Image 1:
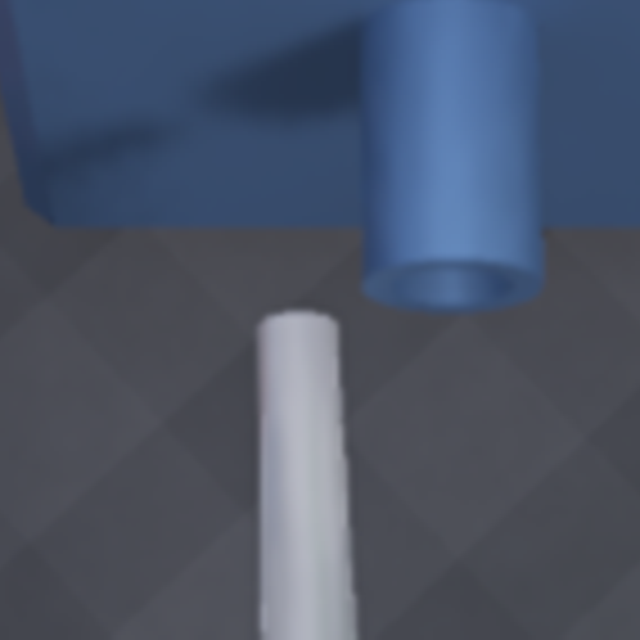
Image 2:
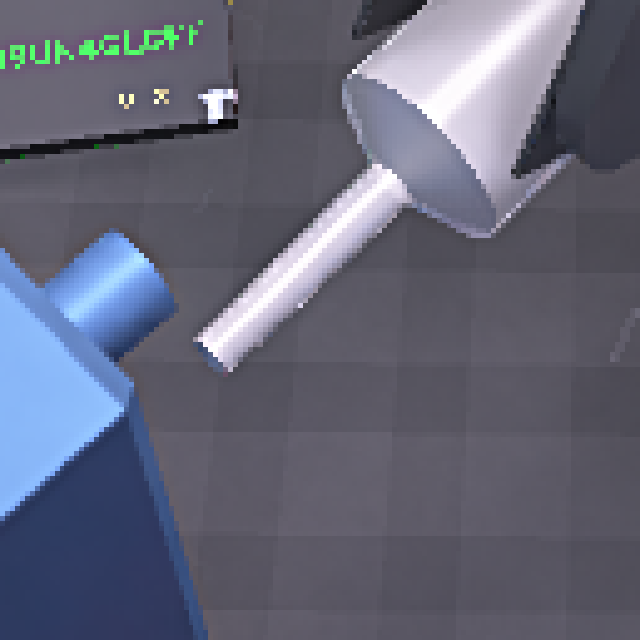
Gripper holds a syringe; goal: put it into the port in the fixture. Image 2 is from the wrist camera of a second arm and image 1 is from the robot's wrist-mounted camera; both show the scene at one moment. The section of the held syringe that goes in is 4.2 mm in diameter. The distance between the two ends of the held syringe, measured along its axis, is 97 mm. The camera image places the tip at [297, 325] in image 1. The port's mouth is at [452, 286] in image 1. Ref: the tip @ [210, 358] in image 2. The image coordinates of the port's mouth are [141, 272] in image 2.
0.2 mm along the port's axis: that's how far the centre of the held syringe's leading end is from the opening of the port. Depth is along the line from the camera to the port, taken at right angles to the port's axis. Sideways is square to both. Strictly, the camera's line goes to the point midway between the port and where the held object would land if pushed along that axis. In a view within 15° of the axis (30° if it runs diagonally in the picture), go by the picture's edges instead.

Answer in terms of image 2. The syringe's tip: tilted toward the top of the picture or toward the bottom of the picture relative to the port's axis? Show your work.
Tip at [210, 358]
30 mm back along its center line: [485, 92]
If it were straight, that would be at [496, 107]
The difference has a component of 18.4 px toward the top of the picture
At about 12.36 px/mm, that's 18.4 / 12.36 = 1.5 mm
Its tail end leans asin(1.5 / 30) = 3° that way, so its tip points toward the bottom of the picture
Answer: Down
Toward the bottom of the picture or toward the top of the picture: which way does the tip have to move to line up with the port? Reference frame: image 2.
Up
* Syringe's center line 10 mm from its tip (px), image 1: [305, 551]
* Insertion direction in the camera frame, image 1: [0.00, -0.88, 0.47]
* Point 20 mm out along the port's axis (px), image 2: [342, 103]
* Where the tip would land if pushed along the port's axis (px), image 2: [208, 360]
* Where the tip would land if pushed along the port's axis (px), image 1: [297, 320]
